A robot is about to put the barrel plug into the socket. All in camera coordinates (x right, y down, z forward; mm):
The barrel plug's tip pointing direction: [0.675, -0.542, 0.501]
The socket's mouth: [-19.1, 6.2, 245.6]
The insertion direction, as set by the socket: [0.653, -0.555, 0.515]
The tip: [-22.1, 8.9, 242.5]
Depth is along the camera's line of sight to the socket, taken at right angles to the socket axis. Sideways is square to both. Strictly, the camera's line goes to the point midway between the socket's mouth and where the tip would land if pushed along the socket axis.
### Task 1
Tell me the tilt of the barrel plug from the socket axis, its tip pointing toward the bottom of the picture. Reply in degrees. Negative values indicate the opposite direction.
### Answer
1

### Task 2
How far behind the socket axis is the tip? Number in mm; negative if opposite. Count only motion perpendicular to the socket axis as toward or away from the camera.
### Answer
-0.6

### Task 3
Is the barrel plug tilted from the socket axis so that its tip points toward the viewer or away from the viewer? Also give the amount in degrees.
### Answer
1° toward
